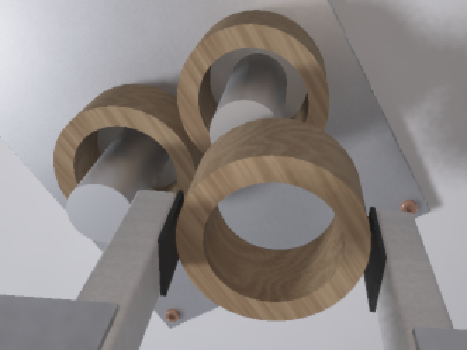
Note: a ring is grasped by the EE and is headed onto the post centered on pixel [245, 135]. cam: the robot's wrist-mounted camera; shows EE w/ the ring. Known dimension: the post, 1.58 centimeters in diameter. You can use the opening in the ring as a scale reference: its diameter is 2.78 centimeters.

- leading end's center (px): [277, 198]
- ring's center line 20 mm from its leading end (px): [273, 245]
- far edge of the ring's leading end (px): [265, 266]
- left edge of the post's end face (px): [209, 129]
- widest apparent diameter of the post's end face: 73 px
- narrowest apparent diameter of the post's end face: 68 px
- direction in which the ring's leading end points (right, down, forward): [0.00, -0.53, 0.85]
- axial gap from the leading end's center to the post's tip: 2.1 mm
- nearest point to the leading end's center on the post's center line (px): [245, 139]
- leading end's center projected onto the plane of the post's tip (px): [278, 194]

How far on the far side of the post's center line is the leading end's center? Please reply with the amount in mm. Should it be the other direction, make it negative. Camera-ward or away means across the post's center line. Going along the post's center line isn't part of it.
12.9

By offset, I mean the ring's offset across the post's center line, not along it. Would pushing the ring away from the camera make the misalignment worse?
Yes

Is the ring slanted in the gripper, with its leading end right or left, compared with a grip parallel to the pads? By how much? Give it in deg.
0.0°
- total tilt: 0.0°
